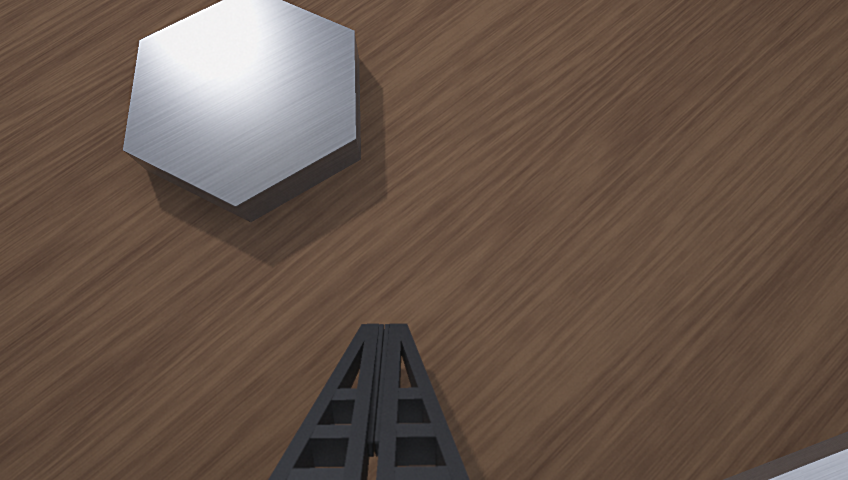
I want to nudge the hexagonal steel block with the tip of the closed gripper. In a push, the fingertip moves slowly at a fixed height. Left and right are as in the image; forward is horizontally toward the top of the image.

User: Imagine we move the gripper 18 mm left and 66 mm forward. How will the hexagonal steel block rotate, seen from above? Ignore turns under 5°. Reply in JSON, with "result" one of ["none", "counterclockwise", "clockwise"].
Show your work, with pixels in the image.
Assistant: The push goes from (384, 330) to (331, 117).
In the image, it goes mostly up.
The center of mass is at (250, 100). Projected to the push's height, it's at (248, 96).
The push's line passes right of the center of mass.
Pushing up, right of the center of mass, turns it counterclockwise.
Answer: {"result": "counterclockwise"}

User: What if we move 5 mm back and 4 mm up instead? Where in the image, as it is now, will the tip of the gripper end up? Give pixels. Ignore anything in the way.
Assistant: (383, 346)

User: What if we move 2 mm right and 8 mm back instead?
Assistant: (390, 361)
